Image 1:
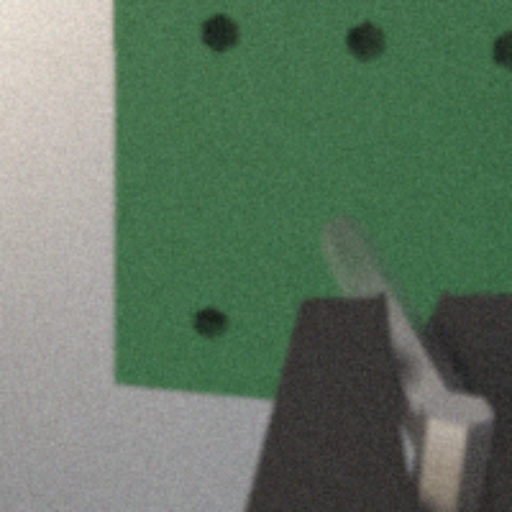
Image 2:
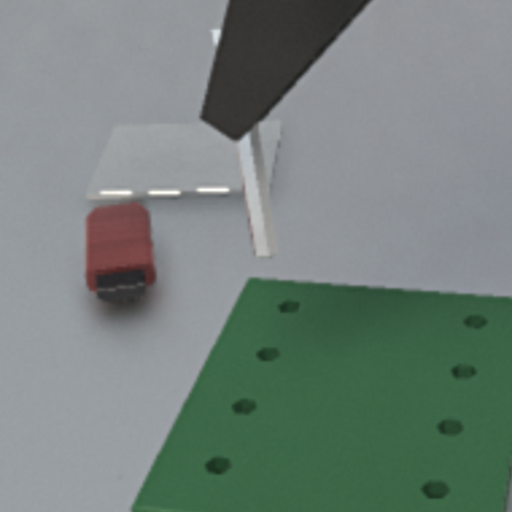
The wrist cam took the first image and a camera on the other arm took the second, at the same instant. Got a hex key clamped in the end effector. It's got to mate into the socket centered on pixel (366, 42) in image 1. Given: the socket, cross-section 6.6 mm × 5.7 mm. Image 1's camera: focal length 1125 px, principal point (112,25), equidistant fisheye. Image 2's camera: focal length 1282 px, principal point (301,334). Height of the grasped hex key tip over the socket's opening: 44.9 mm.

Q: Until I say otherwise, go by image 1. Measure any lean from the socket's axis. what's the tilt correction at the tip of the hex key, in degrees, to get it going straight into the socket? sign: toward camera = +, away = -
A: +7°
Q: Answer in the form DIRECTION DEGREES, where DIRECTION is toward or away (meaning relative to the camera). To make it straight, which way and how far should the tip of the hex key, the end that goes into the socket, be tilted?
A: toward 7
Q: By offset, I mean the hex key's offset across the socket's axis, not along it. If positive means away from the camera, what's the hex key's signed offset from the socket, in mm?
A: +9.9 mm
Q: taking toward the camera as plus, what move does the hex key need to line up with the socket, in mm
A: +9.9 mm
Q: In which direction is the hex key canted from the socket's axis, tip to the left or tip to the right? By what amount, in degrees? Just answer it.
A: Left, 11 degrees
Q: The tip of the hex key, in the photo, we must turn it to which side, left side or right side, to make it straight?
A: right
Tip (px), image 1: (342,235)
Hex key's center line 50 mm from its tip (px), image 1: (458,453)
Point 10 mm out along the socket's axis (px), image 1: (366,61)
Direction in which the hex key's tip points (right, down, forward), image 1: [0.02, -0.15, 0.99]
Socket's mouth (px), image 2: (244,406)
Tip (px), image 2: (266,254)
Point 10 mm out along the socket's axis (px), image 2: (240,373)
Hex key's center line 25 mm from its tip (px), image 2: (248,143)
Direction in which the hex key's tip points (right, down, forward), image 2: [0.14, 0.92, 0.37]
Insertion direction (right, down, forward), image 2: [0.07, 0.82, 0.57]
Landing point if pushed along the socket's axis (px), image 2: (282,415)
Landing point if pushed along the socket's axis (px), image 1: (348,104)
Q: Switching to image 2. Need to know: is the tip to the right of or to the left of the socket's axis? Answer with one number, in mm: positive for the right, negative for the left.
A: 8.8
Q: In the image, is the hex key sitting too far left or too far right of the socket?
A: Right
